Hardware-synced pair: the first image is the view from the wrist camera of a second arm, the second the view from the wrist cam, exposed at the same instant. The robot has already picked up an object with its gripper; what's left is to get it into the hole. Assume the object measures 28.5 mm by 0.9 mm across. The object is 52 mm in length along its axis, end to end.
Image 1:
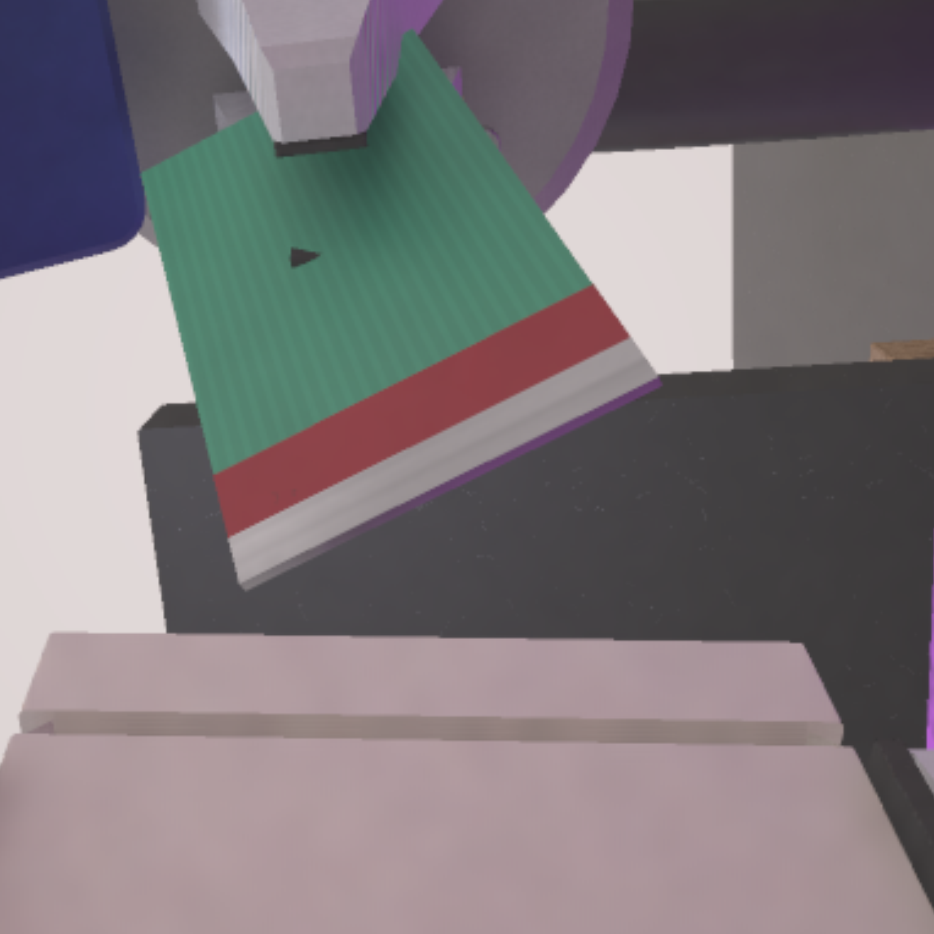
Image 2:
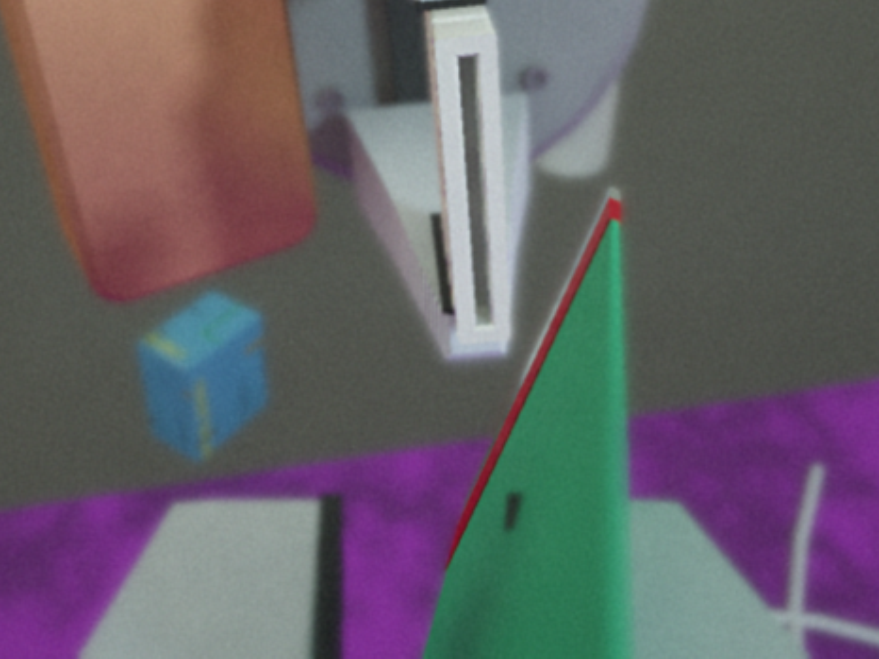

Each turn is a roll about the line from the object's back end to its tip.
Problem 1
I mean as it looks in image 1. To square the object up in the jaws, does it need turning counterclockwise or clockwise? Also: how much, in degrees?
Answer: 20 degrees clockwise

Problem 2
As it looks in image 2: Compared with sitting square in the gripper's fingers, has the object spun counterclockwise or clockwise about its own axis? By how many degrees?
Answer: 20 degrees clockwise

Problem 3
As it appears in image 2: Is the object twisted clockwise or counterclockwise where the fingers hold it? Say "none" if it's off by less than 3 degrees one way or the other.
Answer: Clockwise
